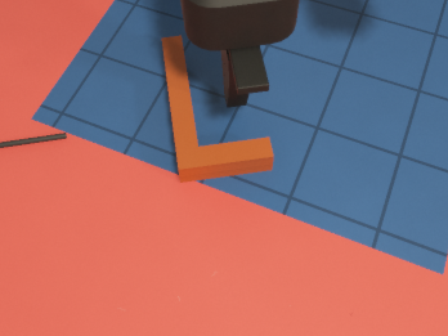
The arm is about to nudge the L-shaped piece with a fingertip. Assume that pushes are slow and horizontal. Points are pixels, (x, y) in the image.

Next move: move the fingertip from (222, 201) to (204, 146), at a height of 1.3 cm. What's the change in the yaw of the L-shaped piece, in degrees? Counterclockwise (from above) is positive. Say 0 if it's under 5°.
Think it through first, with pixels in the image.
In the image, it goes mostly up.
The center of mass is at (196, 120).
The push's line passes through the center of mass.
Pushing up, through the center of mass, slides it with almost no turn.
Answer: 0
